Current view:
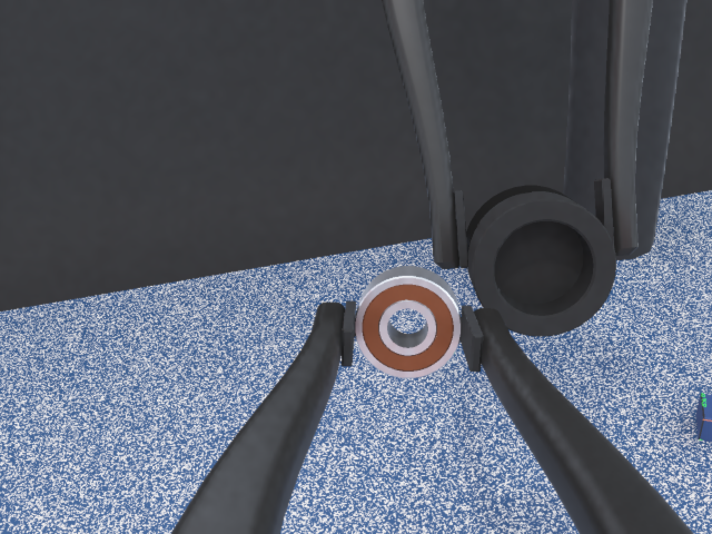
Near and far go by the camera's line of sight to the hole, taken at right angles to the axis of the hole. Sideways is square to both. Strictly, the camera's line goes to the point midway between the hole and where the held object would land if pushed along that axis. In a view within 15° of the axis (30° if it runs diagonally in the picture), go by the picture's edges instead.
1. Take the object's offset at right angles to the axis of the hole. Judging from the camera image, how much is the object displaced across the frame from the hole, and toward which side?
34.4 mm toward the left
